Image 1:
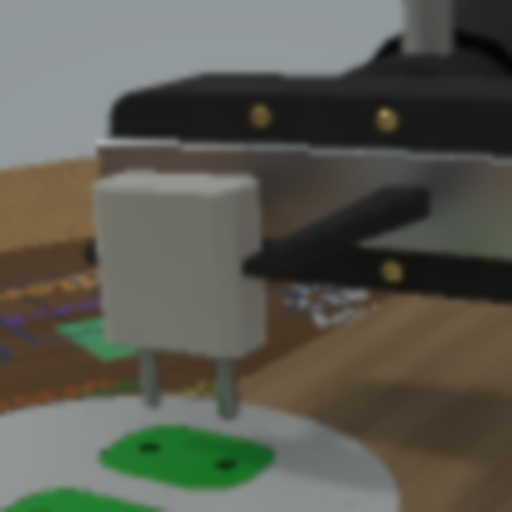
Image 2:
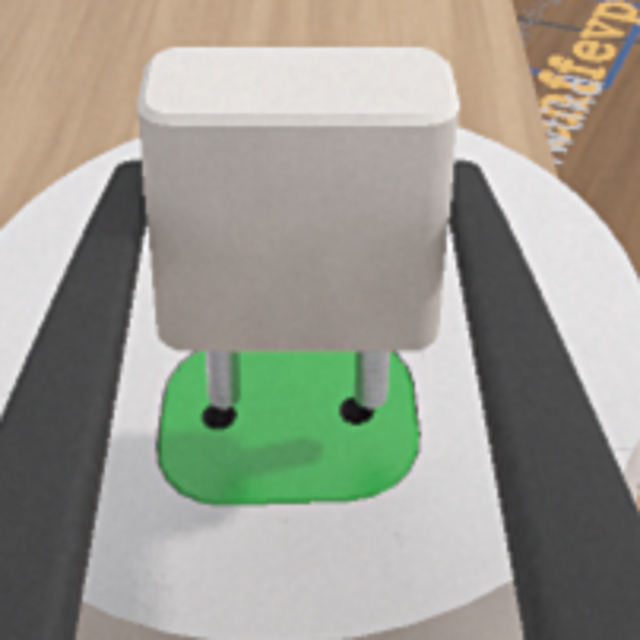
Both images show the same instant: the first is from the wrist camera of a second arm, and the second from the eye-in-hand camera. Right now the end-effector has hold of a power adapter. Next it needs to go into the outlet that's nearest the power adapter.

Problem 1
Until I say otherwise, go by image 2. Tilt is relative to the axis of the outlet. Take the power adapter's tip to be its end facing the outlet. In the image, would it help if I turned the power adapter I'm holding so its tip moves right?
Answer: Yes

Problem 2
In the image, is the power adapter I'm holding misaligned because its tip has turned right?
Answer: No

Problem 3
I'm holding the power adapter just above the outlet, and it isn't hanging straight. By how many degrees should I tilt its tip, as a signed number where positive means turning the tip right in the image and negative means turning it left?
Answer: 3°

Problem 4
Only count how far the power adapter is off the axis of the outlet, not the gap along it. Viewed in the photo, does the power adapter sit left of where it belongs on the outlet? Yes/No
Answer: No

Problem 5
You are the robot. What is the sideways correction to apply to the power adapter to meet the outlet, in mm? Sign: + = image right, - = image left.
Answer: -1 mm

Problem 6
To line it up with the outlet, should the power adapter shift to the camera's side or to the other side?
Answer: the other side

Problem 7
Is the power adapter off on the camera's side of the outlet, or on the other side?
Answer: the camera's side
